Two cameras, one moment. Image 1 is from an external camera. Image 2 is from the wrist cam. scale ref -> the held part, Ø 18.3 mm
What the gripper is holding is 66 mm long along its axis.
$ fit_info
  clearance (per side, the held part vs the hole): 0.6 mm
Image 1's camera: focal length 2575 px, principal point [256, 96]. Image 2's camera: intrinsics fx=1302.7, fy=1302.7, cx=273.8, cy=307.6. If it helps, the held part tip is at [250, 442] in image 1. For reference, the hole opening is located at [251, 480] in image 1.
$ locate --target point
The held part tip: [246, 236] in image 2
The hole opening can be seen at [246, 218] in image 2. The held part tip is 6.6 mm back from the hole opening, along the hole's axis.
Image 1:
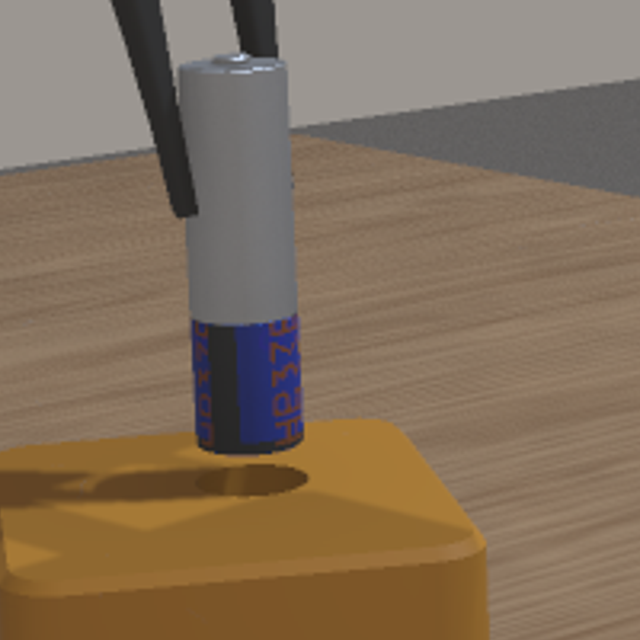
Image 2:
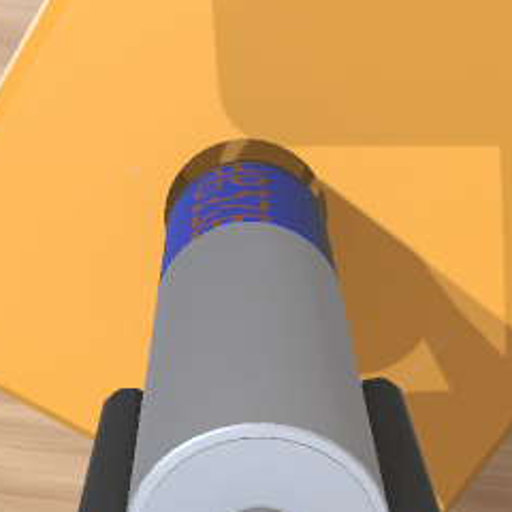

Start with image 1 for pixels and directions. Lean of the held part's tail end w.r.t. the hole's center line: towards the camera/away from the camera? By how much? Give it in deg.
0 degrees
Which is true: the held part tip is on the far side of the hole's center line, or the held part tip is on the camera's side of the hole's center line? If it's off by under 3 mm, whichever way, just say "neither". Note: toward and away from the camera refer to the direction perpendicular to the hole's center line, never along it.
neither
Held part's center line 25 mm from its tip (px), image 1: [243, 298]
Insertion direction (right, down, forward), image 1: [0.05, 0.99, 0.14]
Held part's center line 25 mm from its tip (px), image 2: [250, 320]
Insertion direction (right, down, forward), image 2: [-0.03, -0.37, 0.93]
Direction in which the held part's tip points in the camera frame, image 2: [-0.03, -0.37, 0.93]
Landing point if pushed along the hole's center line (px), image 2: [246, 218]
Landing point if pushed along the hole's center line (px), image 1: [252, 480]
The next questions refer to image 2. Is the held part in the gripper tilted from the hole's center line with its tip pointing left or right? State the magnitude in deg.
0 degrees
